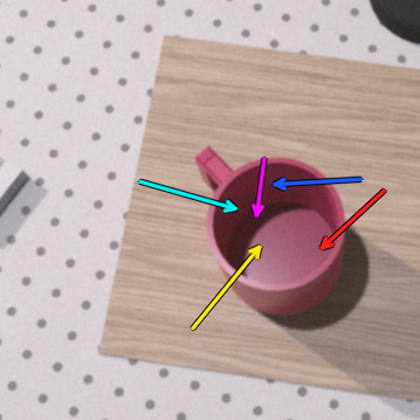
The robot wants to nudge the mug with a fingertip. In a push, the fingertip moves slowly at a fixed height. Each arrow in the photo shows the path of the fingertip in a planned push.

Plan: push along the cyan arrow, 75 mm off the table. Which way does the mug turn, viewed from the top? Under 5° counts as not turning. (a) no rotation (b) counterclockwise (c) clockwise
a
